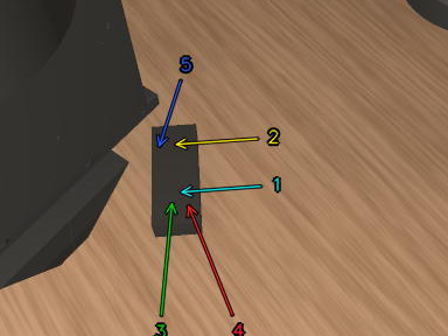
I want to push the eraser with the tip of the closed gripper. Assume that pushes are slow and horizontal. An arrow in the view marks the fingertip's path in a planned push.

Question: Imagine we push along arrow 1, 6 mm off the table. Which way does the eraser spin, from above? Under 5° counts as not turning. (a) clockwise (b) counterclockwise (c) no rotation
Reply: a
